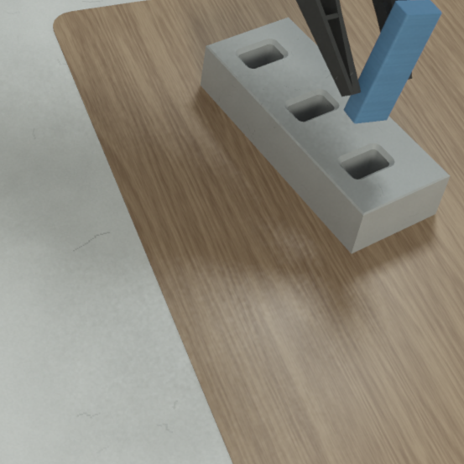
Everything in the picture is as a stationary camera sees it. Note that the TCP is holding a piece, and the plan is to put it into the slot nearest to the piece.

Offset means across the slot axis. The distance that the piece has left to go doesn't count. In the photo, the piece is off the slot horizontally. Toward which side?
The left side
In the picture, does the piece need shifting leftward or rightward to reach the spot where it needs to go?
It needs shifting rightward.
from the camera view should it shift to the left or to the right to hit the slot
to the right
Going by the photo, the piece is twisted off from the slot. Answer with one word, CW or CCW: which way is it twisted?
CW
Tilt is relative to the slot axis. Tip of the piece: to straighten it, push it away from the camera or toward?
Away
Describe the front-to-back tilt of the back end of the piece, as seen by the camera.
Leaning away from the camera
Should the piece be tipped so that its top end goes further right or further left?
left
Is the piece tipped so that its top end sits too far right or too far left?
right
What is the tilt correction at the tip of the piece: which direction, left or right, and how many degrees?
Right, 9°
